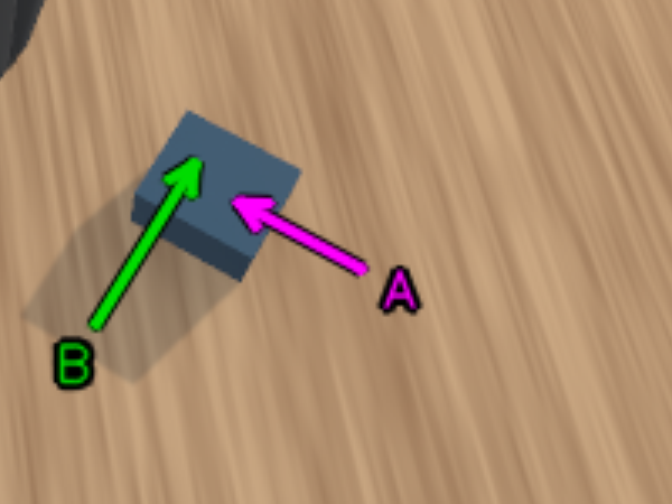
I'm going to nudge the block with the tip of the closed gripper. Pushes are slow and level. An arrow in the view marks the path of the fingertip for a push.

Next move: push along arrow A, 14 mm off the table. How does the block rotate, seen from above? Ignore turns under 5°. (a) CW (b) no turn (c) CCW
b
